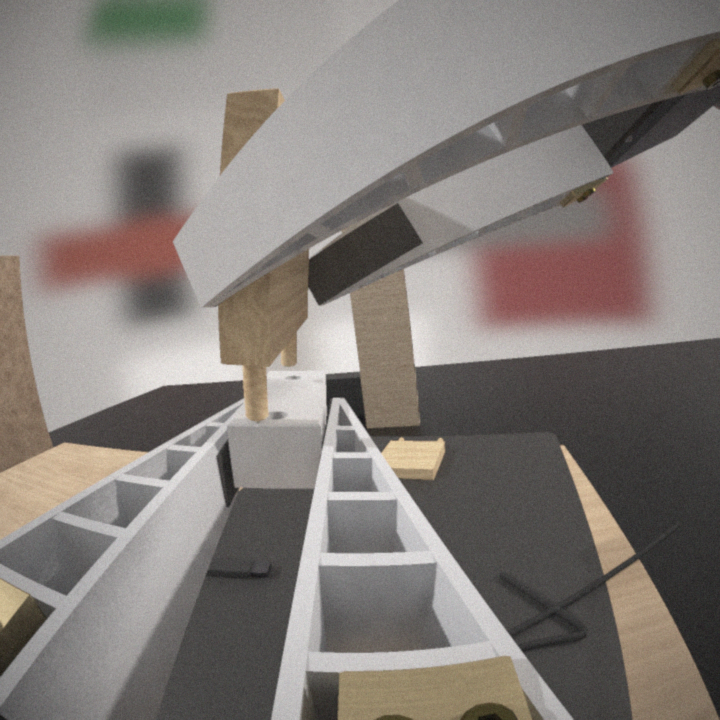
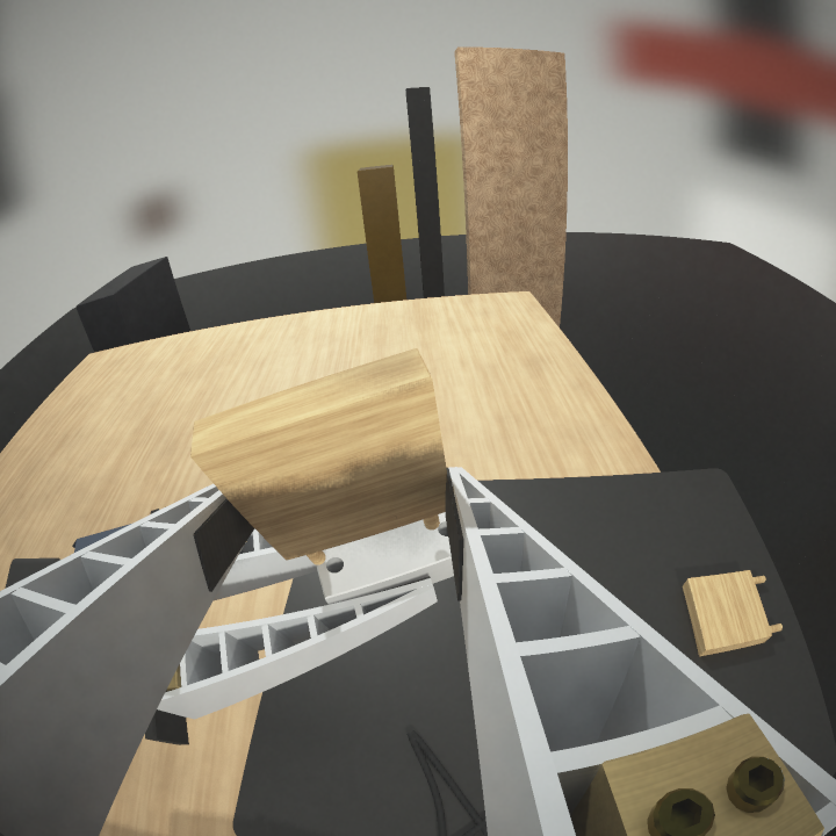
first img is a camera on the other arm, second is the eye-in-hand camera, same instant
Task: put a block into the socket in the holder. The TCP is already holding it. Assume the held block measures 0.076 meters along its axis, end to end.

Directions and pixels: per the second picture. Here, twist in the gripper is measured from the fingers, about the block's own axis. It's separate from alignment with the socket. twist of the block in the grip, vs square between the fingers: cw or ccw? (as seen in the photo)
ccw

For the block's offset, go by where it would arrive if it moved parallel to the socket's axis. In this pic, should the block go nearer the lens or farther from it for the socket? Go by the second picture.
Nearer

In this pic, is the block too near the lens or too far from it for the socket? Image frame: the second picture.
Too far

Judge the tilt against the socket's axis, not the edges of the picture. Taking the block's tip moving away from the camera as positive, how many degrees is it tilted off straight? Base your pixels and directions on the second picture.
3°

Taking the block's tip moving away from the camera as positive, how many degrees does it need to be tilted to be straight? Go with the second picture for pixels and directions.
-3°

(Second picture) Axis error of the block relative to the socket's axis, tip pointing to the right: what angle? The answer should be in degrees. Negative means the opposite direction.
6

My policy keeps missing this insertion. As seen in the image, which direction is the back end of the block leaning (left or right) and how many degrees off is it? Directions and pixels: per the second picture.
Left, 6 degrees

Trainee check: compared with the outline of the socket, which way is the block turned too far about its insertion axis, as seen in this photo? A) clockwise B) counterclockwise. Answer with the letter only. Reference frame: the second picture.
A

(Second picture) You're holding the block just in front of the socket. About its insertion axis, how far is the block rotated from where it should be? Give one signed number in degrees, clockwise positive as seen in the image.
+4°

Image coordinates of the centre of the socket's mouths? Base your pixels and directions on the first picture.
(285, 393)

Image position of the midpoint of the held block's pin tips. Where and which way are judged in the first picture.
(275, 386)

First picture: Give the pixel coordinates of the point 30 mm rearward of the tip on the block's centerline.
(274, 286)

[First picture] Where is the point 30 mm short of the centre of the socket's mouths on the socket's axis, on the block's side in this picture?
(282, 298)

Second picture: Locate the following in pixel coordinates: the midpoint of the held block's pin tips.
(375, 542)

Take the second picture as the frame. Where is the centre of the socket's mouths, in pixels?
(391, 547)

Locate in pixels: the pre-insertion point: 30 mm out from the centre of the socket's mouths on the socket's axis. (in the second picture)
(382, 502)

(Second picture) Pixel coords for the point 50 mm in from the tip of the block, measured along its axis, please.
(334, 464)

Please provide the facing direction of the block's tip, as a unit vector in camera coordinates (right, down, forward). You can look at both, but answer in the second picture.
[0.15, 0.66, 0.74]

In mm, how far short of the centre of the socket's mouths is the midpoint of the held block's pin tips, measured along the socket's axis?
4 mm

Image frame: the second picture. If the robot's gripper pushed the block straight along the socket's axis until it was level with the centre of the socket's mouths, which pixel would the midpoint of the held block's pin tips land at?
(376, 546)

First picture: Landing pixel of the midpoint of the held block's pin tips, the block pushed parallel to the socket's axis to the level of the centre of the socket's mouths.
(276, 397)
